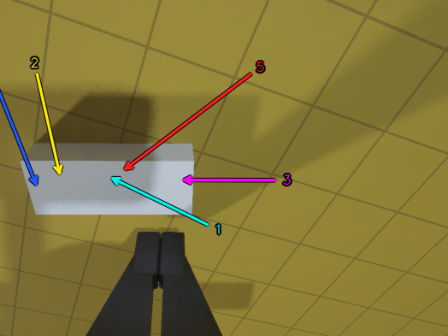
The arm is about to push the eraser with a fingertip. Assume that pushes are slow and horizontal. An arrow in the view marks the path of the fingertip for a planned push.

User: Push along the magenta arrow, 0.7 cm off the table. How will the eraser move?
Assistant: It slides along with almost no turn.
